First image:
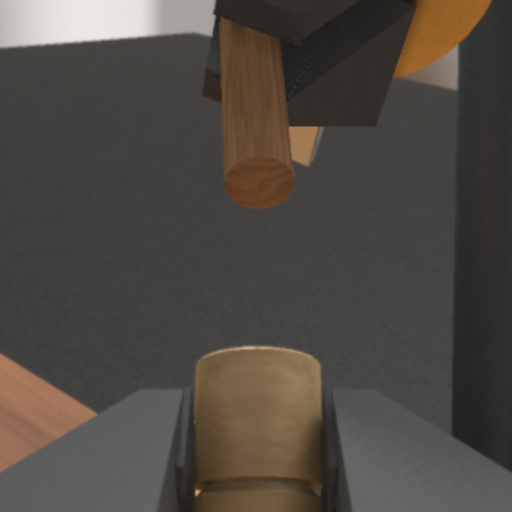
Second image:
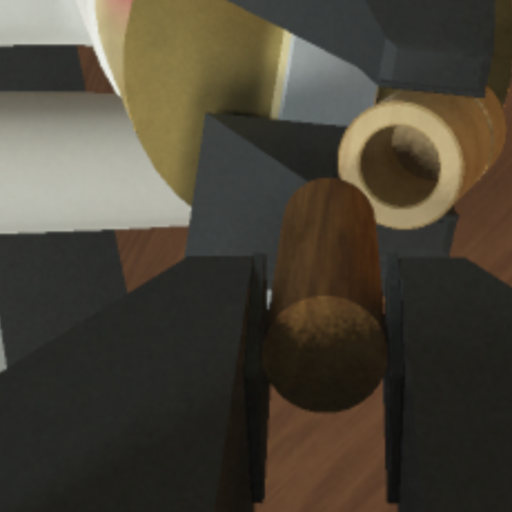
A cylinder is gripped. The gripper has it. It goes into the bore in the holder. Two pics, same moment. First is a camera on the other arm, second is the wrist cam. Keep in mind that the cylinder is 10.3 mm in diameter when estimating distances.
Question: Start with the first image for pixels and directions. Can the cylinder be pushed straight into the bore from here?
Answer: No. Tilt the cylinder's tail end 2.8° right and 18.2° to the near side, pivoting on its tip. Then push it straight in.
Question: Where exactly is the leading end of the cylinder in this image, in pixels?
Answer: (259, 183)
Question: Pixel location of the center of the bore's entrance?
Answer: (258, 365)
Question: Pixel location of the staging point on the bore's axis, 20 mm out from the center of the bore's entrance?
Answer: (258, 232)
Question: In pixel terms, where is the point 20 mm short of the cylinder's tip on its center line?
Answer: (253, 97)
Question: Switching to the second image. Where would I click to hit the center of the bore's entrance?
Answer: (399, 166)
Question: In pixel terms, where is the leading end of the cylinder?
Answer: (329, 222)
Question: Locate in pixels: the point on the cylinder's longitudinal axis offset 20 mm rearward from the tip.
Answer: (327, 280)
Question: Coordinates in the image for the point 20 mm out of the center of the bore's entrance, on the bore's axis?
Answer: (351, 204)
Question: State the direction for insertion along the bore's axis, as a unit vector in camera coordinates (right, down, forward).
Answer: [0.33, -0.26, 0.91]
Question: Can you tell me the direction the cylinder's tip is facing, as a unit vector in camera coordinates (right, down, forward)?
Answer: [0.01, -0.28, 0.96]
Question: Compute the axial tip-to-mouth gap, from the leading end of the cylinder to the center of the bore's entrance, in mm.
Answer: 28
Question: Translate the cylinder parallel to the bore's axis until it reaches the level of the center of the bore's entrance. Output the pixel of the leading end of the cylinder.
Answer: (398, 167)
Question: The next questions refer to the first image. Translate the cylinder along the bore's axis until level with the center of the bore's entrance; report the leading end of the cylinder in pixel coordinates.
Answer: (259, 365)
